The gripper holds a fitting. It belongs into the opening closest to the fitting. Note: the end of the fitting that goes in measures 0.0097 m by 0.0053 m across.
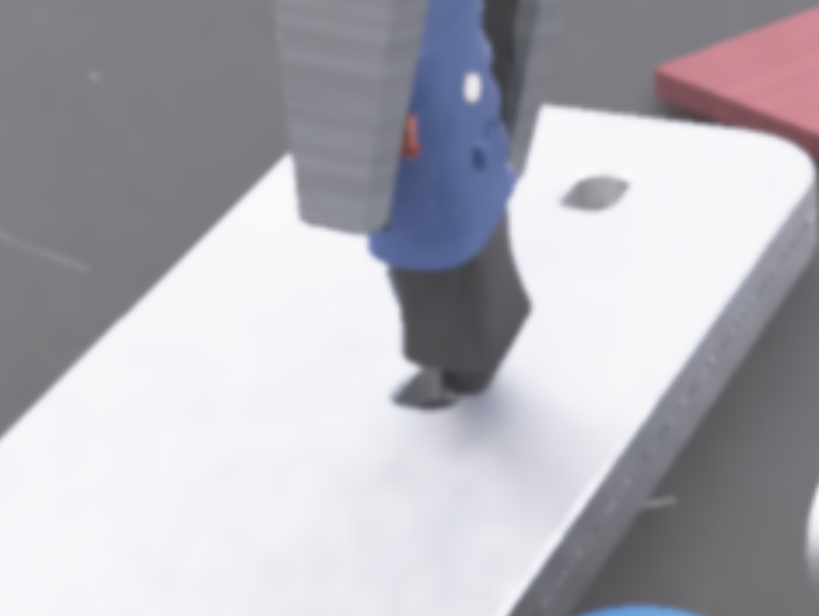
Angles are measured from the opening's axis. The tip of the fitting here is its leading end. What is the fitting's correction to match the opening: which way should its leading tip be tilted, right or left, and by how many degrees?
Left, 7 degrees
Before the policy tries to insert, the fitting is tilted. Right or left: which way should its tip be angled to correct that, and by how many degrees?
Left, 7 degrees
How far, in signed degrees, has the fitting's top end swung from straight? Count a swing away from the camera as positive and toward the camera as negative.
-12°
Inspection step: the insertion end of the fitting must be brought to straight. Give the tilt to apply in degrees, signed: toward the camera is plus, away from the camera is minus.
12°
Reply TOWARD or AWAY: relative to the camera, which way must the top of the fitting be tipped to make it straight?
AWAY
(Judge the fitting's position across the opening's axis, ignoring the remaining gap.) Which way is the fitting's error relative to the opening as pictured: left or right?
Right
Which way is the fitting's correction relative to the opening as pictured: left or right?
Left
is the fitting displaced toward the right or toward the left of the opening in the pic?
toward the right
